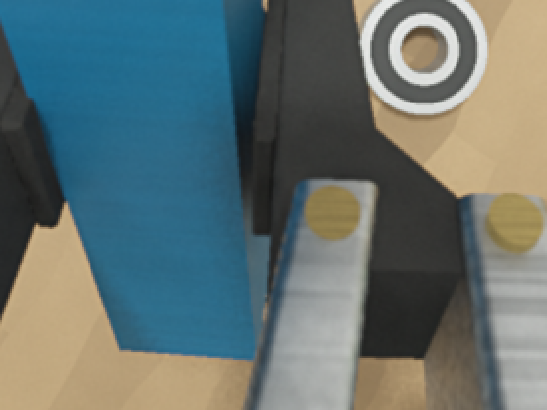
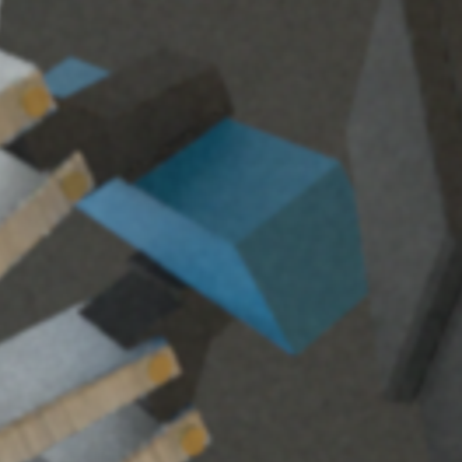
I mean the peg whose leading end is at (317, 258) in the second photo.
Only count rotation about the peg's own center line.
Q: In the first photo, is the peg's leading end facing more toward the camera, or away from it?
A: Away
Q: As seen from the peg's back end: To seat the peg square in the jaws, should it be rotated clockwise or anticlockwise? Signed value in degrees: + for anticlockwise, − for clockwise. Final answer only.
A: +4.2
